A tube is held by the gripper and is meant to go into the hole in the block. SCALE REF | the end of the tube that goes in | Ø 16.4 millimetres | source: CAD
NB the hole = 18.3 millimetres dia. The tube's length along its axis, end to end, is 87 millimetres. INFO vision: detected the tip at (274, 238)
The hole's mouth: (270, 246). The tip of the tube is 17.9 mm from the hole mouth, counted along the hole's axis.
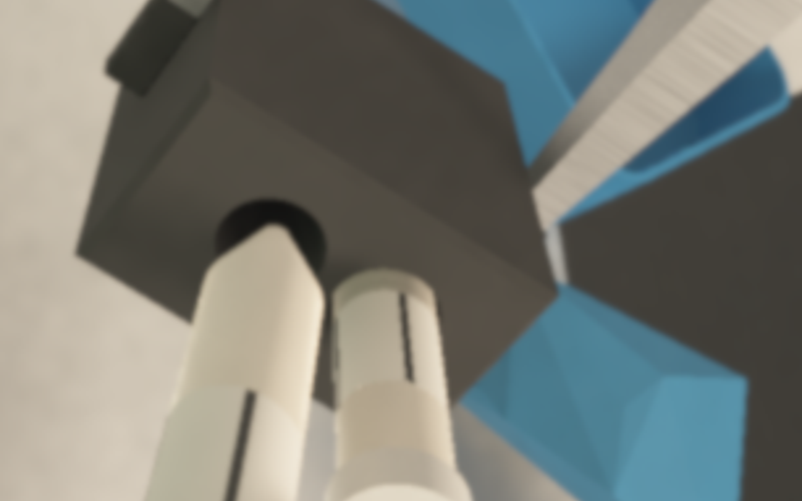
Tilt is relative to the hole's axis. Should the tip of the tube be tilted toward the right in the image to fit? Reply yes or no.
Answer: no

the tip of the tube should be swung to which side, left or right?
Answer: left

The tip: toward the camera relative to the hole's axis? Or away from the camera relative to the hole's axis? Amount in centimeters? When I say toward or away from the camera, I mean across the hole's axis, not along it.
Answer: 1.37 cm toward

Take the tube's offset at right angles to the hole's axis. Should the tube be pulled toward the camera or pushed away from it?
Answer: pushed

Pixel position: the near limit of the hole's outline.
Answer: (272, 198)

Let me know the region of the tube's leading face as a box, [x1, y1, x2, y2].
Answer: [260, 226, 288, 250]

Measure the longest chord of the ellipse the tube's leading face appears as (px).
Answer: 28

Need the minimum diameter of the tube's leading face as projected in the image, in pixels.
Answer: 23

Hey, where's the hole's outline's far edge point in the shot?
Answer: (268, 293)

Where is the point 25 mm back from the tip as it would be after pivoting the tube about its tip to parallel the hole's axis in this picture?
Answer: (269, 347)

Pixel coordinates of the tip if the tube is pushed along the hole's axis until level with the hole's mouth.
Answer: (277, 173)
